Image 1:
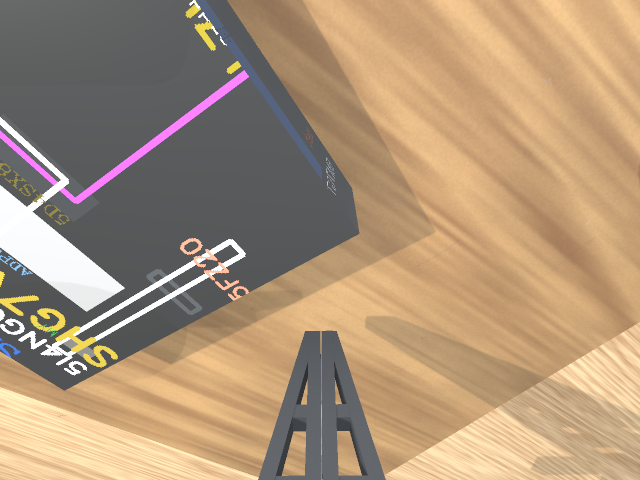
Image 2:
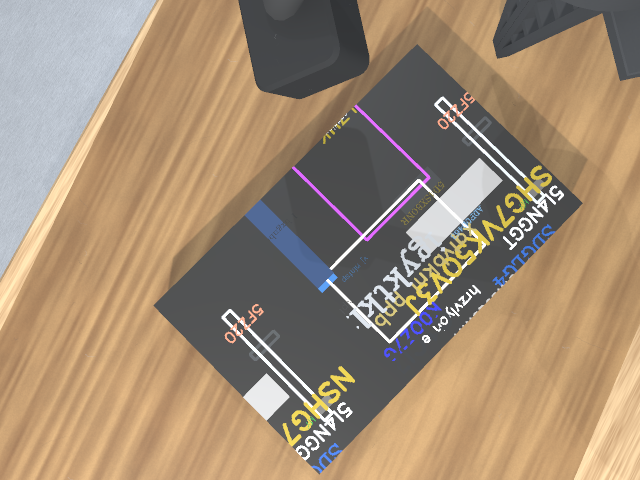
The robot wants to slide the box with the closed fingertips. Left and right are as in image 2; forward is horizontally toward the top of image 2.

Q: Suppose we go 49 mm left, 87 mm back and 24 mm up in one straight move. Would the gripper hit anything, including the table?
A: No.
